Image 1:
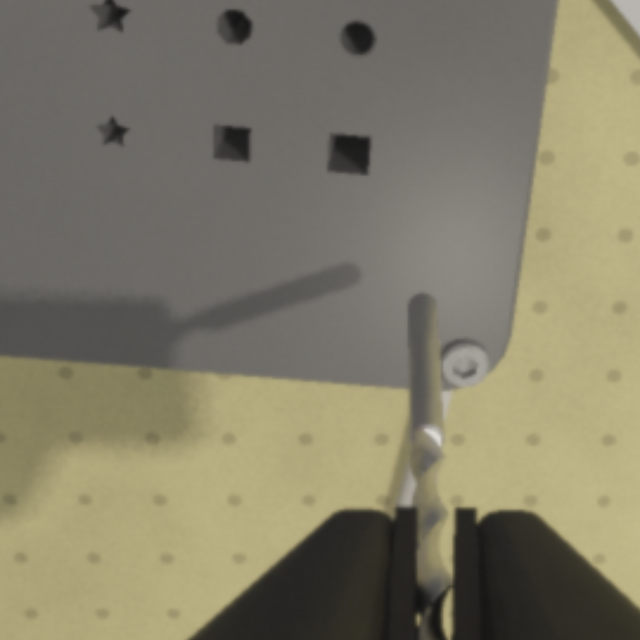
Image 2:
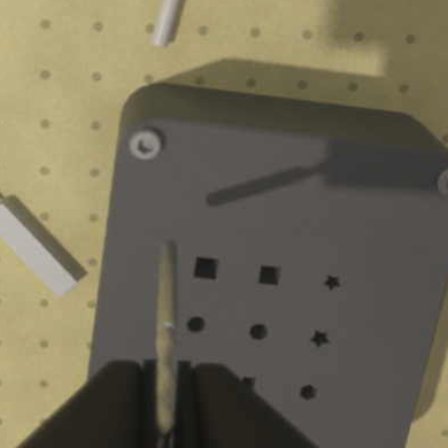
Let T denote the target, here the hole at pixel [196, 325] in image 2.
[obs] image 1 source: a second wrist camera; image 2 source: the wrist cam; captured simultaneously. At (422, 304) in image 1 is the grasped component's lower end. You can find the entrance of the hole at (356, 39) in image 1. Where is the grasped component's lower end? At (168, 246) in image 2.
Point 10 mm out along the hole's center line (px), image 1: (349, 66)
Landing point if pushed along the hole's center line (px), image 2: (167, 213)
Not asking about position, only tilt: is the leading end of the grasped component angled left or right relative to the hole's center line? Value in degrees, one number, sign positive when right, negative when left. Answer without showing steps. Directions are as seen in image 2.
2.1
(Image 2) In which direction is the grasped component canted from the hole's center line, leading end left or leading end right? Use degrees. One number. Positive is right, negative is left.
2.1
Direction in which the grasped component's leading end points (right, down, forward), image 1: [-0.06, -0.42, 0.91]
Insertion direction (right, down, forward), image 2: [-0.02, -0.26, 0.96]
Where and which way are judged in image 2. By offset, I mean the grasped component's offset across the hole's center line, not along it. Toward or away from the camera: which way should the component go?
Away from the camera
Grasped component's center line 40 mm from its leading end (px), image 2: (165, 399)
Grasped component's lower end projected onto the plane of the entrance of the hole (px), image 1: (424, 250)
